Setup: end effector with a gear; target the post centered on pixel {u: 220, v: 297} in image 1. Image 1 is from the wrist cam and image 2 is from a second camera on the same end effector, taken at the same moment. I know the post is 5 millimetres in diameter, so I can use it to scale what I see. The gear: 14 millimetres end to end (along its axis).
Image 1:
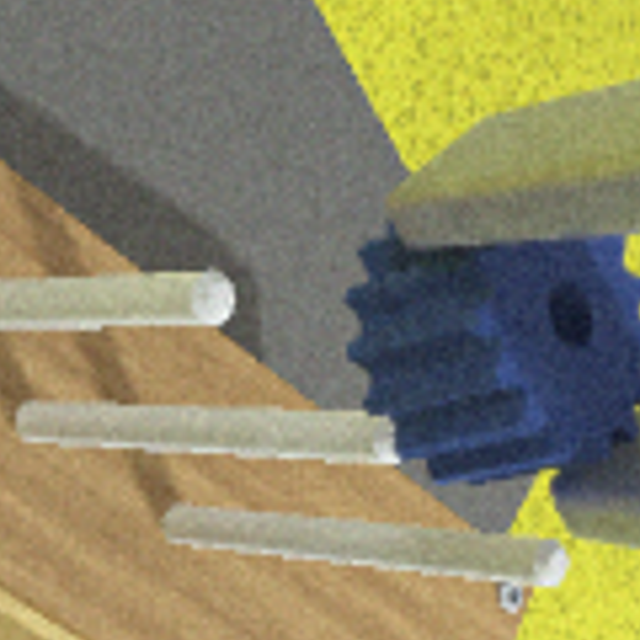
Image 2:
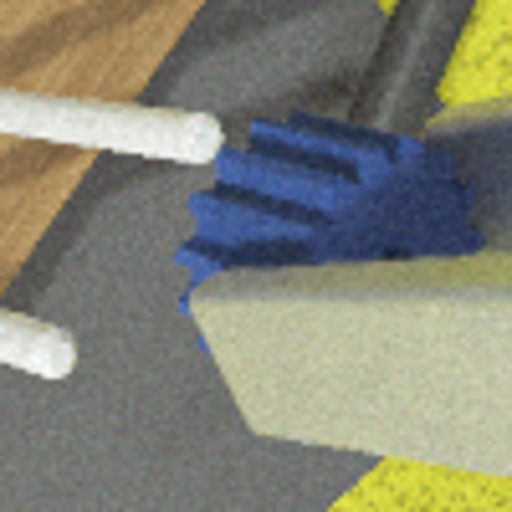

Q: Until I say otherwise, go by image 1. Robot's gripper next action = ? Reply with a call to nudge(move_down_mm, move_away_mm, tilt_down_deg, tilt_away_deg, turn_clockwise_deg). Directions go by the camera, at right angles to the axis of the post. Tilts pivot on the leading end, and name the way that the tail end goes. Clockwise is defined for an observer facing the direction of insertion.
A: nudge(-5.0, -8.1, 11, -6, 0)
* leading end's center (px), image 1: (440, 349)
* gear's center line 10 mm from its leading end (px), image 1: (531, 325)
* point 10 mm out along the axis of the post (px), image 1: (291, 294)
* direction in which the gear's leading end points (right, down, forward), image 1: [-0.67, 0.22, 0.71]
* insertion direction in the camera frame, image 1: [-0.61, 0.03, 0.80]
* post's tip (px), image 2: (207, 139)
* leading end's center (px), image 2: (273, 241)
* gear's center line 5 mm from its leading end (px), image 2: (314, 254)
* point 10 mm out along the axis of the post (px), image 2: (265, 147)
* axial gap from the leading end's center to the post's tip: 20 mm
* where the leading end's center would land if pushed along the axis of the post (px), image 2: (156, 216)
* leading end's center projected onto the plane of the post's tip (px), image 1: (288, 349)
